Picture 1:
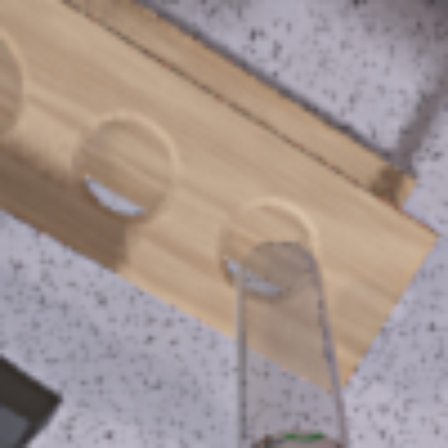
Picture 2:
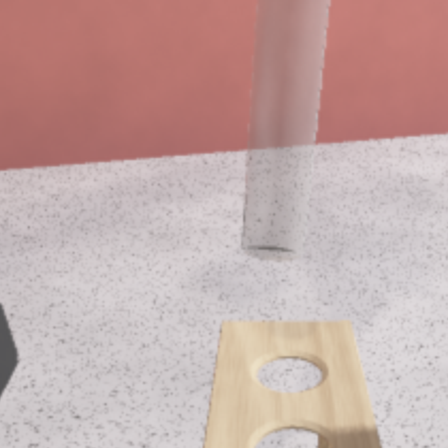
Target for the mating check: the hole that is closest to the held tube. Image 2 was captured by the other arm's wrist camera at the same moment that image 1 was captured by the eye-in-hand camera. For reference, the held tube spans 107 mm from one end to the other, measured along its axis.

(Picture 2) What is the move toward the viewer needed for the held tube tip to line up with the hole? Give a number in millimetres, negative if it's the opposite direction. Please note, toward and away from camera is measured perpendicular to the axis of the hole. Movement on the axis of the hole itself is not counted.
1.0
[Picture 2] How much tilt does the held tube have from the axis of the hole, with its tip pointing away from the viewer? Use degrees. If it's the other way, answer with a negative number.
-7.2
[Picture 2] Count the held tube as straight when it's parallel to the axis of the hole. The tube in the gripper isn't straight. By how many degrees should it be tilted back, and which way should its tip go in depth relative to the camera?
7.2°, tip away from the camera
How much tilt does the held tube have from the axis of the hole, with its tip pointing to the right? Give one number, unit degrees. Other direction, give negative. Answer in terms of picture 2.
-4.8
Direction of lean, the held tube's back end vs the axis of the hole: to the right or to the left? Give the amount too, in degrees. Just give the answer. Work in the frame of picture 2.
4.8° right
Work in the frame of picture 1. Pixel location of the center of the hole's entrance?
(268, 251)
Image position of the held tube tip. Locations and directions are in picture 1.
(279, 281)
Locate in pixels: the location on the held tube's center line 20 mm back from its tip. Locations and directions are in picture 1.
(284, 342)
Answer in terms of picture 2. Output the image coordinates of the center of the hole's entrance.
(289, 370)
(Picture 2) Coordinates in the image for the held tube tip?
(272, 253)
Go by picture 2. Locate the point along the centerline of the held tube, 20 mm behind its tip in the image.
(280, 155)
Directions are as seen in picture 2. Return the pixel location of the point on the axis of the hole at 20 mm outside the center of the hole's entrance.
(290, 293)
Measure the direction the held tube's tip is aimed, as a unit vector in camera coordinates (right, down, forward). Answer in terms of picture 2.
[-0.09, 0.92, 0.37]
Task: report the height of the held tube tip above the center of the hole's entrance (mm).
28.8
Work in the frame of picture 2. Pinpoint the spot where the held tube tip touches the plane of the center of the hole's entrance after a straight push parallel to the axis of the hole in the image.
(272, 368)
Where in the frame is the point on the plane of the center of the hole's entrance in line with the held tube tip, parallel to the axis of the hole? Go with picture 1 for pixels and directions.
(284, 235)
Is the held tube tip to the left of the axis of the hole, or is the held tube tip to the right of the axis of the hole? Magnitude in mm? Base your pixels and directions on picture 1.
2.8 mm right
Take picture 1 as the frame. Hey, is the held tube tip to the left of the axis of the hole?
no
